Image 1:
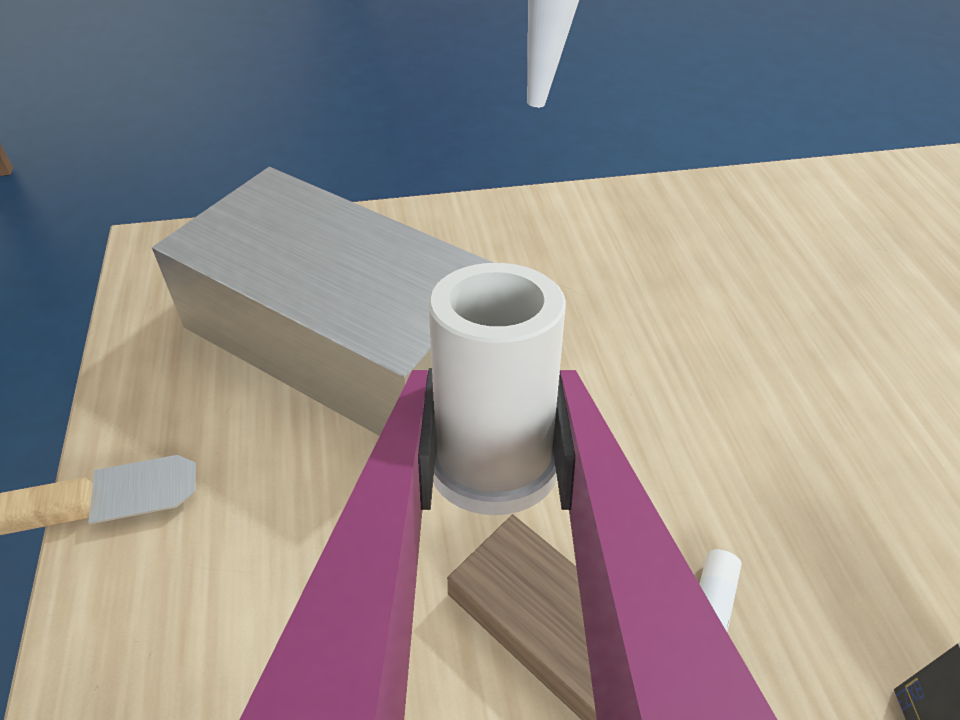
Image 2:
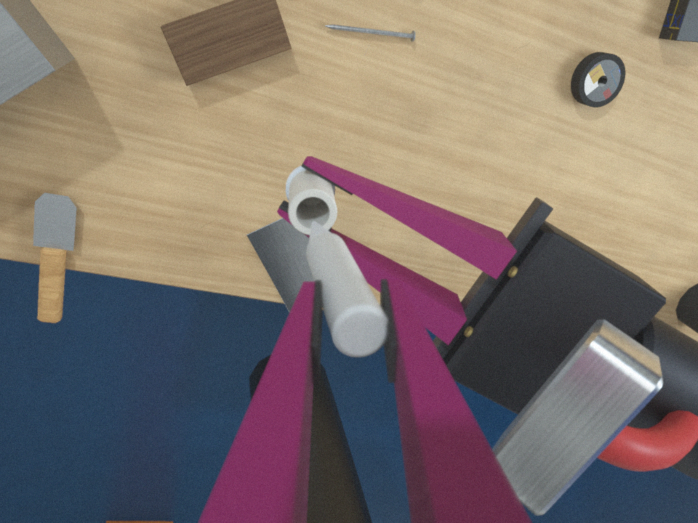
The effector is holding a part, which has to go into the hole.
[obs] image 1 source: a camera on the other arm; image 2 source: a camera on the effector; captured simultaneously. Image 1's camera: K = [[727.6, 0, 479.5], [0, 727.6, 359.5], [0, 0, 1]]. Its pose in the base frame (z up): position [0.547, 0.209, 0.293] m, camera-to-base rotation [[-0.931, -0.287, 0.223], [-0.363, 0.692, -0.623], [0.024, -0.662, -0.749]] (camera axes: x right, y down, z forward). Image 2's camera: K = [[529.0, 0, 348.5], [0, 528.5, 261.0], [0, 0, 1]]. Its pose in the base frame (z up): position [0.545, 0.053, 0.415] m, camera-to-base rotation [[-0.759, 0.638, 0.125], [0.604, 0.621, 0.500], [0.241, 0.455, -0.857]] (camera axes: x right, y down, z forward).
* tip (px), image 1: [535, 103]
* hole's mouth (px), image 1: [496, 298]
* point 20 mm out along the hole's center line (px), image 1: [499, 165]
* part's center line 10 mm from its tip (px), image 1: [550, 17]
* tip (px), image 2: [314, 224]
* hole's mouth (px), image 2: [312, 213]
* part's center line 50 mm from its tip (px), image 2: [336, 276]
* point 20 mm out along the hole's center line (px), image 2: [314, 231]
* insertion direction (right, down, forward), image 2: [-0.10, -0.42, 0.90]
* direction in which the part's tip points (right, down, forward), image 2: [-0.18, -0.34, 0.92]
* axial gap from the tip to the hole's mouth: 26.7 mm
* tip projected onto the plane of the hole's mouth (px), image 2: [311, 200]
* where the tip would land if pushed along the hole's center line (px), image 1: [526, 286]
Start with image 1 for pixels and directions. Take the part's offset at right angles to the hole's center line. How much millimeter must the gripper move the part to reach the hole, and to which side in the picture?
4.2 mm to the left
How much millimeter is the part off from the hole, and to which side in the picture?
4.2 mm to the right
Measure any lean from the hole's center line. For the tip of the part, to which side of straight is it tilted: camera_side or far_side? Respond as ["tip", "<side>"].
["tip", "far_side"]
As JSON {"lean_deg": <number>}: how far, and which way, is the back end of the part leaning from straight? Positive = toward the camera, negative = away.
{"lean_deg": 1.7}
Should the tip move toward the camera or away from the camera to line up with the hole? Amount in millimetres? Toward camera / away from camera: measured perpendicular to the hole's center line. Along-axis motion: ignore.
toward, 3.1 mm
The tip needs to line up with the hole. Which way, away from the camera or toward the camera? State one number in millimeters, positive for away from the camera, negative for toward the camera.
-3.1
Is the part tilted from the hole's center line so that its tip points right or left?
left
